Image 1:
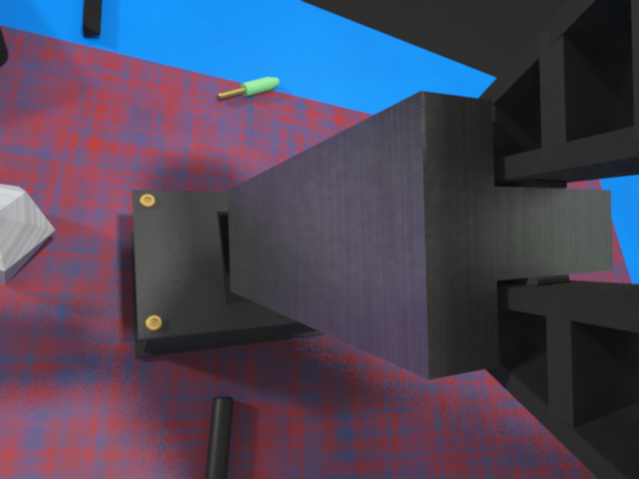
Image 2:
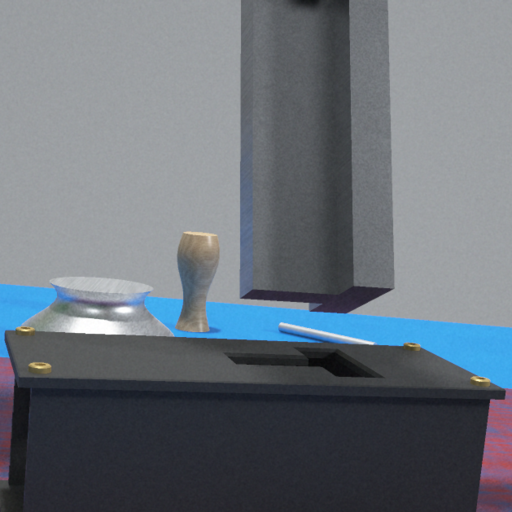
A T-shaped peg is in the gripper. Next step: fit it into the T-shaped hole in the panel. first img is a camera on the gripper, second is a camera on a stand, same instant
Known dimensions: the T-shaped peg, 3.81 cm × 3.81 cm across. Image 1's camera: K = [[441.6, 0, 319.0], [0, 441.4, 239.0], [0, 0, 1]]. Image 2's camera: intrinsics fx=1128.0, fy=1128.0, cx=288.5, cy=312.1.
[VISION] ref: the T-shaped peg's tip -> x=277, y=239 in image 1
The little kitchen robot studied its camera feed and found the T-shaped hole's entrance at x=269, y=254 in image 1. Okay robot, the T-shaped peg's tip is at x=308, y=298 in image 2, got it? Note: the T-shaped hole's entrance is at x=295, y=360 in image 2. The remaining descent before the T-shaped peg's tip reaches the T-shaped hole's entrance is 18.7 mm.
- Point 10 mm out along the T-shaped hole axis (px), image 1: x=275, y=246
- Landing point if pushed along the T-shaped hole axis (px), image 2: x=302, y=360
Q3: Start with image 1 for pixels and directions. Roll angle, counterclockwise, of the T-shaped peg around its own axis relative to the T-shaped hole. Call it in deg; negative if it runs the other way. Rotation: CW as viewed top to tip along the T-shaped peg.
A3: 0.0
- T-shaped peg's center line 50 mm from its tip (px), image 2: x=307, y=135
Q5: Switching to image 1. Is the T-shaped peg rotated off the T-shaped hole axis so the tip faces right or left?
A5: Left
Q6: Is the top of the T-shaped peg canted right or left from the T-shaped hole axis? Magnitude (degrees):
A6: Right, 3.2°
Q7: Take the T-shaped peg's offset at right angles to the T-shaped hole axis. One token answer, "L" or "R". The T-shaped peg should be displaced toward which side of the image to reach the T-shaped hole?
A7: R
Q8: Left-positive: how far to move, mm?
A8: -2 mm
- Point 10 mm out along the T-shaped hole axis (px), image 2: x=299, y=327
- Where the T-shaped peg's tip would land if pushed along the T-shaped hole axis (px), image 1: x=264, y=255
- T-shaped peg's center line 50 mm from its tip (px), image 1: x=332, y=237
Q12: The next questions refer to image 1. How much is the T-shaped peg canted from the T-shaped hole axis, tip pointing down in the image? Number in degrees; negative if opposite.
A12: -20.5
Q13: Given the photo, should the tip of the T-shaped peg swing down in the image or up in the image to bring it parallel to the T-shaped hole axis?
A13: Down
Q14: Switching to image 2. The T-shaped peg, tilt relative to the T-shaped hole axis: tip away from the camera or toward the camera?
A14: Toward
